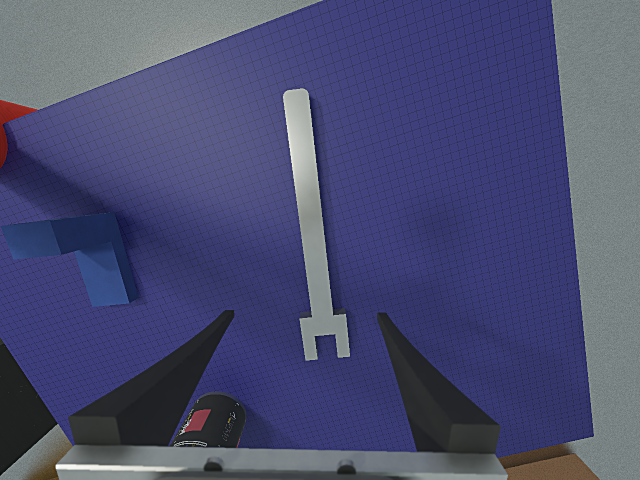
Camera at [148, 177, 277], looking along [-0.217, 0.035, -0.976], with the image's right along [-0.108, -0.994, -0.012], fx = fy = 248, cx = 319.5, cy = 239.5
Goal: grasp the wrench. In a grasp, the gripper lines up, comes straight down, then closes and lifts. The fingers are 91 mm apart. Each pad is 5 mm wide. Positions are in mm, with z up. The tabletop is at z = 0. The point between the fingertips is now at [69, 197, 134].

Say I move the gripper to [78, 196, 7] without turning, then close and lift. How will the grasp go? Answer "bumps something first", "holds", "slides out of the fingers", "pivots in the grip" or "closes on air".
holds
